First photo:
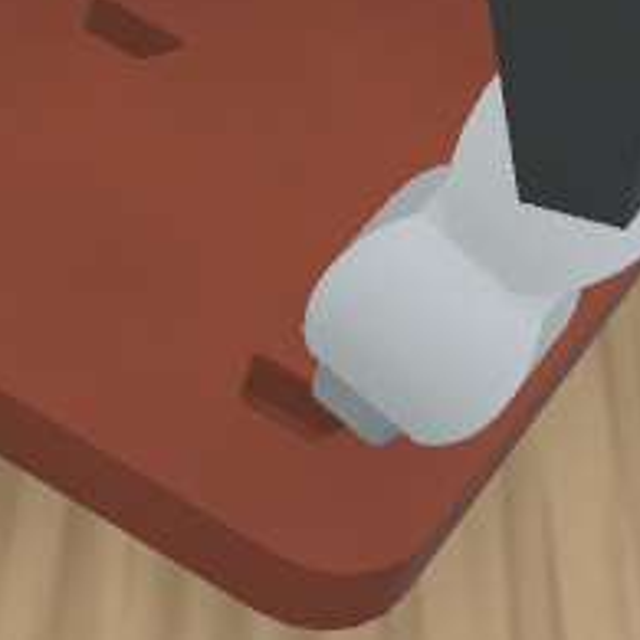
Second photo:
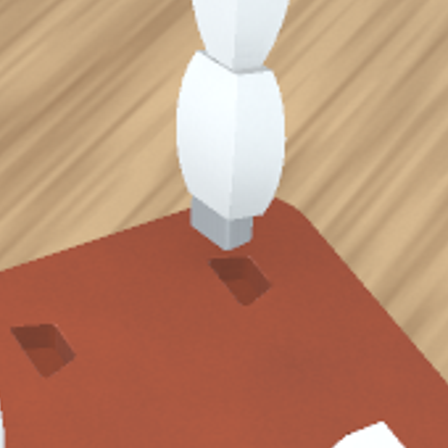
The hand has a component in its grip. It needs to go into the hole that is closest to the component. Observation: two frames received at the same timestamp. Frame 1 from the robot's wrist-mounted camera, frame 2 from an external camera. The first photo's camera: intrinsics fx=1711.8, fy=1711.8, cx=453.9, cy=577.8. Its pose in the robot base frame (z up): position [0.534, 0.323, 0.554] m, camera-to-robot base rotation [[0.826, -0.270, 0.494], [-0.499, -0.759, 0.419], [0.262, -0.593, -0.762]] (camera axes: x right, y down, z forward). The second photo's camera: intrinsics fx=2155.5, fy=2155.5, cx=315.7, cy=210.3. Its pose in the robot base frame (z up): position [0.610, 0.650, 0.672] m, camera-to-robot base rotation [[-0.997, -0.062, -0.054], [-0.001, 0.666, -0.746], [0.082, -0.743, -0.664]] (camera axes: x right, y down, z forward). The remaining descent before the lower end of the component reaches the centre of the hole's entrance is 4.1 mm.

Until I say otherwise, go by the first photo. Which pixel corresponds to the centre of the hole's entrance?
(293, 400)
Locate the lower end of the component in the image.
(359, 399)
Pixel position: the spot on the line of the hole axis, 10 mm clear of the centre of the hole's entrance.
(315, 322)
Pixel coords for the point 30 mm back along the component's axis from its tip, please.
(509, 232)
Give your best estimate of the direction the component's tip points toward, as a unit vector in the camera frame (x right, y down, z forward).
[-0.41, 0.32, 0.85]
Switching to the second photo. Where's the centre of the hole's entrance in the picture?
(242, 276)
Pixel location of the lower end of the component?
(223, 234)
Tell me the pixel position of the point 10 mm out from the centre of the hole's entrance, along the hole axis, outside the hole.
(246, 228)
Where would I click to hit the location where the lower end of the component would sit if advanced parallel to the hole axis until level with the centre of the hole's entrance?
(222, 254)
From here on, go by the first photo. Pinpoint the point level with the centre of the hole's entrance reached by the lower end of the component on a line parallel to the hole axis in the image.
(349, 430)
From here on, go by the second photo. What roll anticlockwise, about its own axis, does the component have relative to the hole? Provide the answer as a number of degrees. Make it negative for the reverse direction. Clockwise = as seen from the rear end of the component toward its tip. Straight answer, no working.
0
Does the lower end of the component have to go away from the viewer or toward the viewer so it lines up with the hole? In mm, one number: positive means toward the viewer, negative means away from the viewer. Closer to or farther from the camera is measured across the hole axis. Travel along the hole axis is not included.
4.6
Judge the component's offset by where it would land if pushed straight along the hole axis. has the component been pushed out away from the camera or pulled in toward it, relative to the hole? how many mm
pushed out away from the camera, 4.6 mm
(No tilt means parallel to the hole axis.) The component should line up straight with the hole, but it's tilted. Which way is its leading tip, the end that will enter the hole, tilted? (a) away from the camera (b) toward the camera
b
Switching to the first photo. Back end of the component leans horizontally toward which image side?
Right
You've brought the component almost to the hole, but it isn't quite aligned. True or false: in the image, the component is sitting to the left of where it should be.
False
